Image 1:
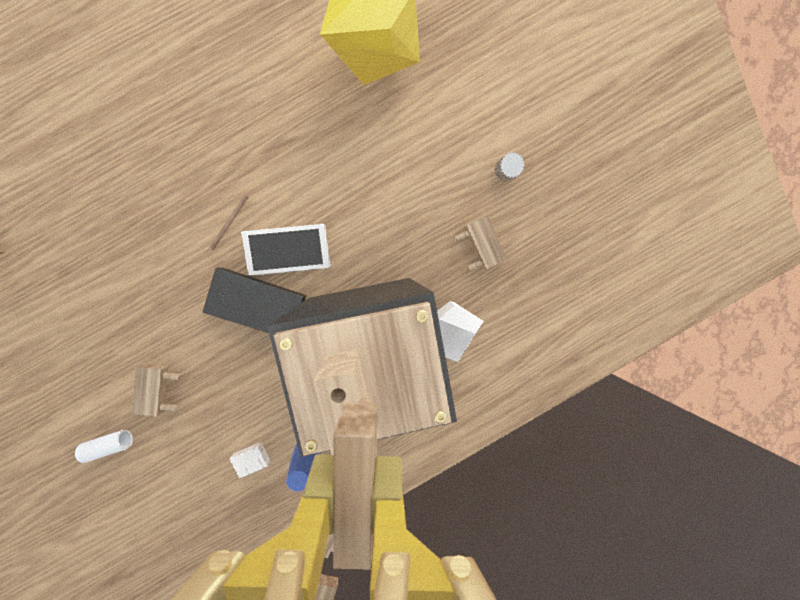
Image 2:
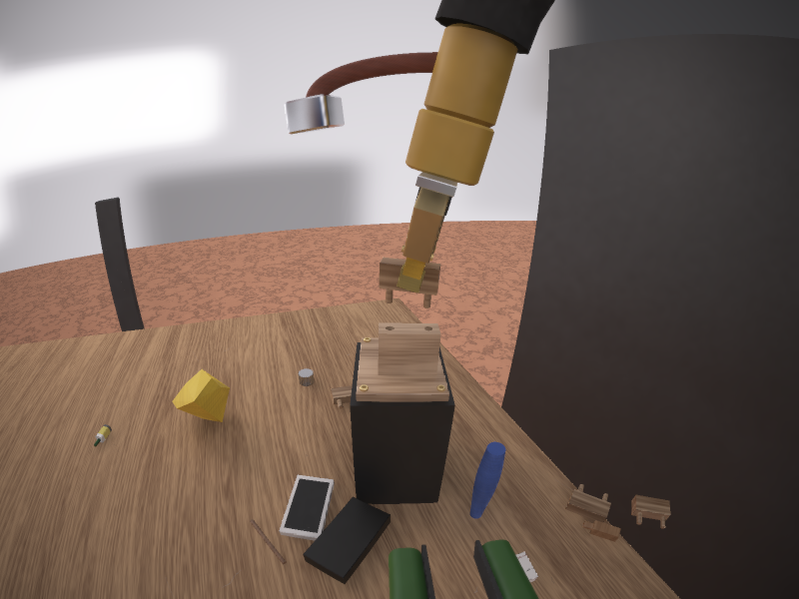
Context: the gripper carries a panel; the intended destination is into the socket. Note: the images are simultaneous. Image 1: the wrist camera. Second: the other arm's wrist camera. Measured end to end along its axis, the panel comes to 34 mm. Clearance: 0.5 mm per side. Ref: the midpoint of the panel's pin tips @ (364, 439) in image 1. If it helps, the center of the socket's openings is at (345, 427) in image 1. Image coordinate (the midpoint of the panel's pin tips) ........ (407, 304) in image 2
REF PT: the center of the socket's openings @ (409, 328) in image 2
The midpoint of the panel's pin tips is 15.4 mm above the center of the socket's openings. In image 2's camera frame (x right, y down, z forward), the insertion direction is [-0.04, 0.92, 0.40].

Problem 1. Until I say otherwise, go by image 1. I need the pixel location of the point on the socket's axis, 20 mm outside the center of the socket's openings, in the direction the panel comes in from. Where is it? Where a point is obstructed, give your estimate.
(341, 454)
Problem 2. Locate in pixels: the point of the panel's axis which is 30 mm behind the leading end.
(354, 495)
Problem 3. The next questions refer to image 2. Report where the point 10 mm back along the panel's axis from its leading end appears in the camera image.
(408, 292)
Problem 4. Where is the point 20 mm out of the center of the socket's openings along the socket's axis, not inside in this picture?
(410, 303)
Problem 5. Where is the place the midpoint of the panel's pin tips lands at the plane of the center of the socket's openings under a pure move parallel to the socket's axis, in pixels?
(406, 323)
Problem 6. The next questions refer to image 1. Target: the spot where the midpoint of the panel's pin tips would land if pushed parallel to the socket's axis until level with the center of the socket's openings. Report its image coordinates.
(365, 420)
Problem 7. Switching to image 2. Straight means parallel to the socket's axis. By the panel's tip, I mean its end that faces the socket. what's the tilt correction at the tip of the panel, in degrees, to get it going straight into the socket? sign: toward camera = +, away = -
+5°
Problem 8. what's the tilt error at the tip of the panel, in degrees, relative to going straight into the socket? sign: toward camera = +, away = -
-5°
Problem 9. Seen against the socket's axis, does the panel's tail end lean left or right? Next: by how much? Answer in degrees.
Right, 1°
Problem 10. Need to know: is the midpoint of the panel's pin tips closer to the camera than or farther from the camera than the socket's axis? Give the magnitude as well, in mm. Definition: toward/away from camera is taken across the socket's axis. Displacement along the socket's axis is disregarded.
Farther, 8.6 mm
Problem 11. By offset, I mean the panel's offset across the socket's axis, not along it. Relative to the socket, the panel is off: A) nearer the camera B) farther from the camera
B
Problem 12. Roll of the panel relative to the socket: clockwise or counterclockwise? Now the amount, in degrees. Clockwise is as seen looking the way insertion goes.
Clockwise, 13°
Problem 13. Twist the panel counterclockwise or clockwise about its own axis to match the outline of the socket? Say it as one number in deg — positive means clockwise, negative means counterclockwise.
-13
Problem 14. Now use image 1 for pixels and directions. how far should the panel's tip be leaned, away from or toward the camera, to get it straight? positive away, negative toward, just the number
+2°
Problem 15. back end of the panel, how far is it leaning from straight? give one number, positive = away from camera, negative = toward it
+2°
